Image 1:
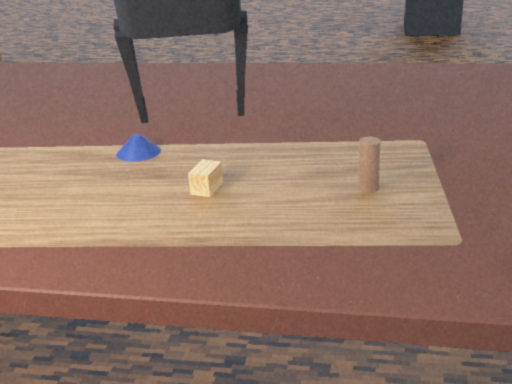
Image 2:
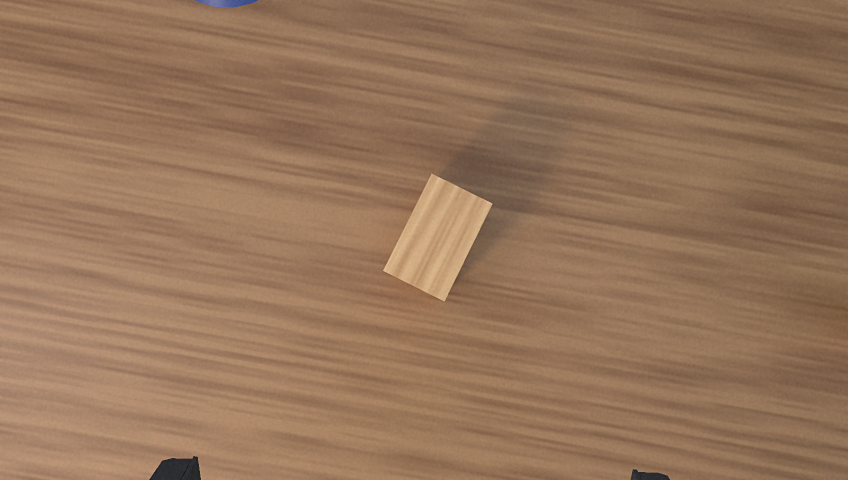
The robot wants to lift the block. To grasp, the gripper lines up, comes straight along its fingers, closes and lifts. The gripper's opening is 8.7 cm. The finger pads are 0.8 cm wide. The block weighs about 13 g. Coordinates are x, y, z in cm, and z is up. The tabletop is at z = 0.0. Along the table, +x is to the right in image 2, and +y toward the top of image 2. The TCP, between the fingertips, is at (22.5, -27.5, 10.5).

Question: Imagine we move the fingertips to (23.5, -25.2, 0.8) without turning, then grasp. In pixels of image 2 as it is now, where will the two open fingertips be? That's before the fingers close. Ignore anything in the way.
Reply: (327, 316) and (564, 323)

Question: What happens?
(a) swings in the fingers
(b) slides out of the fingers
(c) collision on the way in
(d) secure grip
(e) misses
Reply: e
